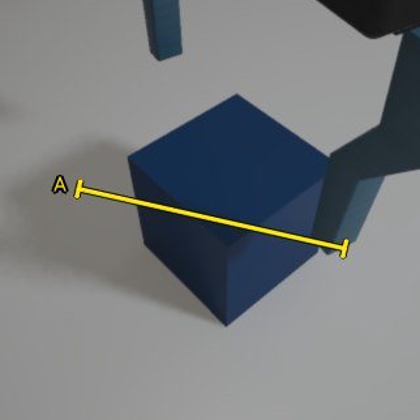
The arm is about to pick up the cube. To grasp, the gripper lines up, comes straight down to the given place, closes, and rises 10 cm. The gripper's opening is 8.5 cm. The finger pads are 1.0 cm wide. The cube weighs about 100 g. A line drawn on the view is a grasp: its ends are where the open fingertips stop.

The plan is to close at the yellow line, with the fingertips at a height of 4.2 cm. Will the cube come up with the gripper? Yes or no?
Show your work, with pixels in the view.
Open fingertips: (78, 188) and (344, 248)
Way in: clear.
The fingers overlap it by 0.6 cm from their tips.
They meet a corner or a slope.
That's too steep for friction to hold.
Answer: No
